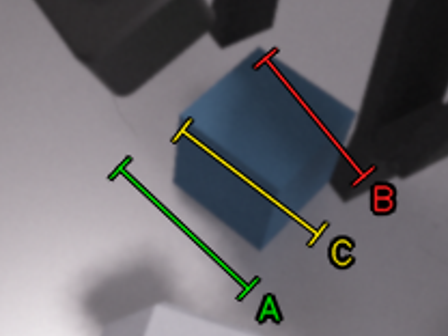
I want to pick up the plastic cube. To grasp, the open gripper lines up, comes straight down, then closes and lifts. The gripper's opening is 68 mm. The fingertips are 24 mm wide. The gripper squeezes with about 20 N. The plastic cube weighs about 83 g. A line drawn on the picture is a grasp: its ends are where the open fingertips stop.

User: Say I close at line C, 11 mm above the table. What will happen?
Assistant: It's held firmly, and lifts cleanly.
